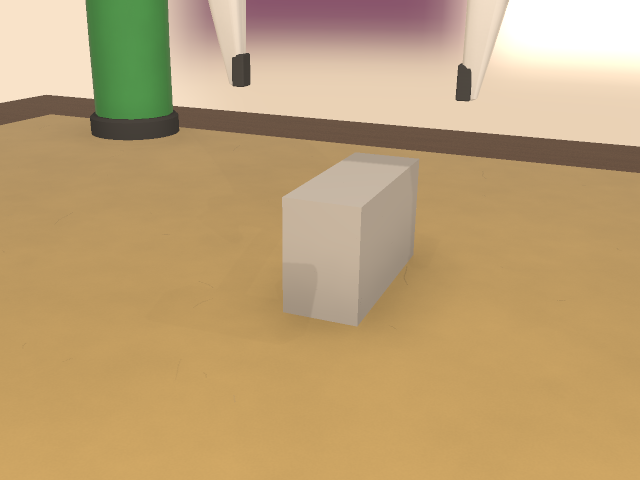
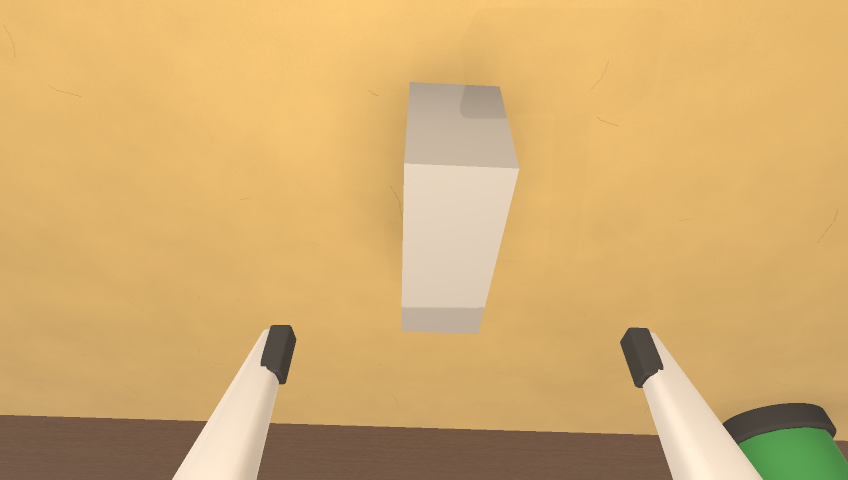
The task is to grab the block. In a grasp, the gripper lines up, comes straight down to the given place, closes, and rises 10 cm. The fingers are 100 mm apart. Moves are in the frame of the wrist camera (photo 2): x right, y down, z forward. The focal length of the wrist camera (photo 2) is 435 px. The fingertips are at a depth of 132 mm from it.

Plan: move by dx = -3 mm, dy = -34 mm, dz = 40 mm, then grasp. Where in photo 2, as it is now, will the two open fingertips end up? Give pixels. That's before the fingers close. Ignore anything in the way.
(317, 224) and (570, 226)

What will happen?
It's held firmly, and lifts cleanly.
